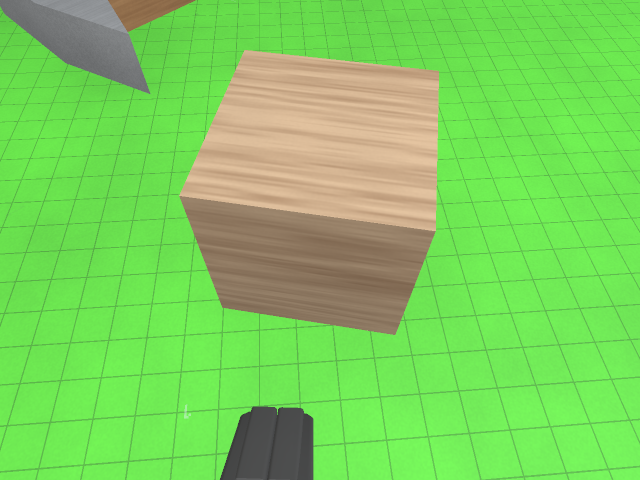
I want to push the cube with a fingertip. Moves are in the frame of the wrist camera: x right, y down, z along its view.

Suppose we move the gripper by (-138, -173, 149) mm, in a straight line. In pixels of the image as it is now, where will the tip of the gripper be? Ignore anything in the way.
(67, 21)

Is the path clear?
No.
